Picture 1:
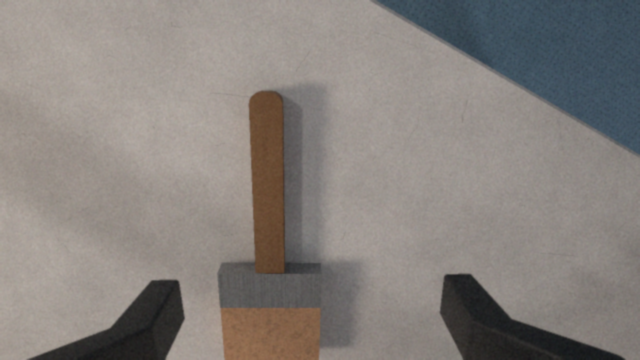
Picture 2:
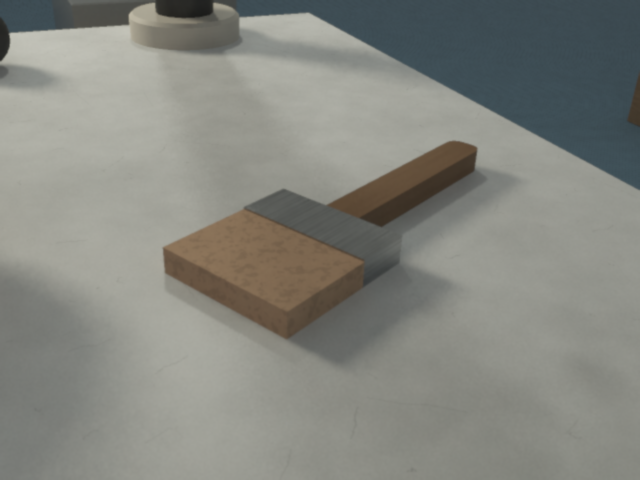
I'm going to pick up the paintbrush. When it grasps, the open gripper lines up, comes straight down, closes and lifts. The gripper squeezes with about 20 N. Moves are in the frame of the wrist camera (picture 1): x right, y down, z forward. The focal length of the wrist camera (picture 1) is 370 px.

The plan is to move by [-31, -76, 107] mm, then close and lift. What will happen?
It's held firmly, and lifts cleanly.

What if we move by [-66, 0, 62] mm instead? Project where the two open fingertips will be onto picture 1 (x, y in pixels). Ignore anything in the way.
[83, 254] and [246, 251]
